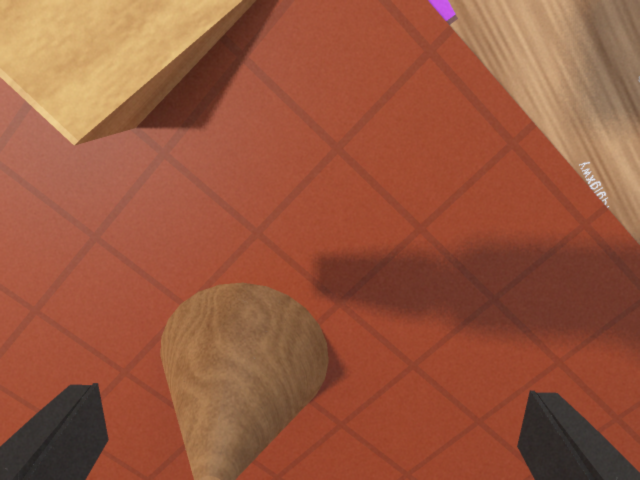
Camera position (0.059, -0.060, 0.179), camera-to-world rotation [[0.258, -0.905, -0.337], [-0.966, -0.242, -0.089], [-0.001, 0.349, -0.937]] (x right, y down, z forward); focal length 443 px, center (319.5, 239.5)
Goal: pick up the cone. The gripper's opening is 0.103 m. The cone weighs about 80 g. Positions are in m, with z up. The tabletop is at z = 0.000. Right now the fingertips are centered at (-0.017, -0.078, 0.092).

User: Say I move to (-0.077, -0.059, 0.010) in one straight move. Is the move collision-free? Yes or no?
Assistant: Yes
